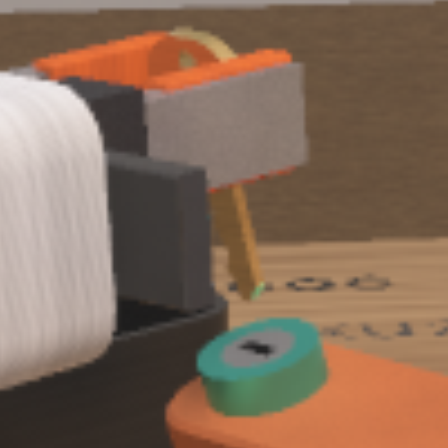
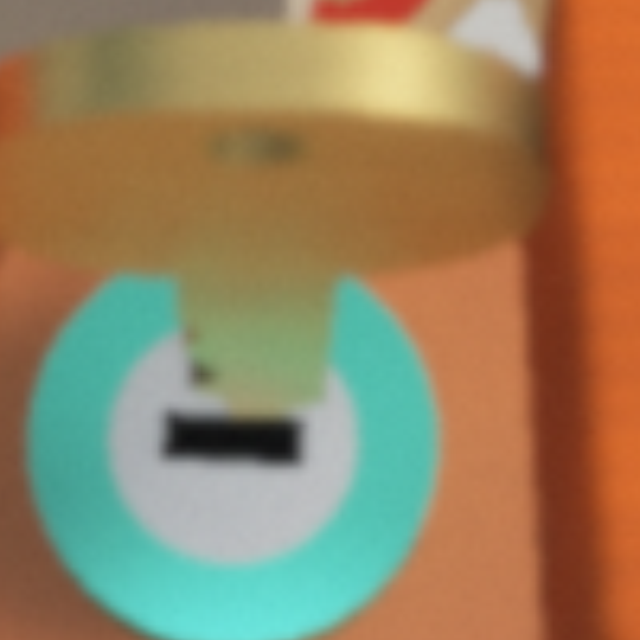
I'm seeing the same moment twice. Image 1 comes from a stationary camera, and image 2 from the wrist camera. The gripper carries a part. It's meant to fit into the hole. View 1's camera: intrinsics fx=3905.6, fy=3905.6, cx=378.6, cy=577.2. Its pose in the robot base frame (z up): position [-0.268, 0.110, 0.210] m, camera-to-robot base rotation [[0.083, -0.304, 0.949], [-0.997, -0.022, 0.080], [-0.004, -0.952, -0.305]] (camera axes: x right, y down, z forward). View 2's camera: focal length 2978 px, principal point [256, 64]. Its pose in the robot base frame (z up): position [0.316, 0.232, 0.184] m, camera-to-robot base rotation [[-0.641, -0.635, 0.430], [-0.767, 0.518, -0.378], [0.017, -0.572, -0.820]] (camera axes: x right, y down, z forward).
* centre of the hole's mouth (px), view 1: [257, 348]
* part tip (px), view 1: [249, 297]
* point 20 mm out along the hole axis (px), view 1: [228, 244]
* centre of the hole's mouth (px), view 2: [233, 439]
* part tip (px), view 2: [253, 396]
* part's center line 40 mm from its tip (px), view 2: [256, 138]
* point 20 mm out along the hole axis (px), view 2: [230, 362]
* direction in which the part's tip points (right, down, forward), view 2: [0.00, 0.34, 0.94]
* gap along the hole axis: 9.7 mm
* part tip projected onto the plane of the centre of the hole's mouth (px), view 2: [253, 431]
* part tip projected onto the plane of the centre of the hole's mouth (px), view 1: [263, 348]

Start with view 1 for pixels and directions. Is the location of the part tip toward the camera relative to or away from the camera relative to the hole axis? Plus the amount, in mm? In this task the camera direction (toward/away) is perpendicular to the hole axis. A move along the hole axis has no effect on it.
toward, 0.5 mm

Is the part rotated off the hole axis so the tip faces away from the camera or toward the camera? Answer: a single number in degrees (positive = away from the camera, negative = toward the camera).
-1.5

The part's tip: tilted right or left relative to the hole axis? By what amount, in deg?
left, 2.2°

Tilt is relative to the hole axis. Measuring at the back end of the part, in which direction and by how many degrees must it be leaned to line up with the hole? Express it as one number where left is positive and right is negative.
+2.2°
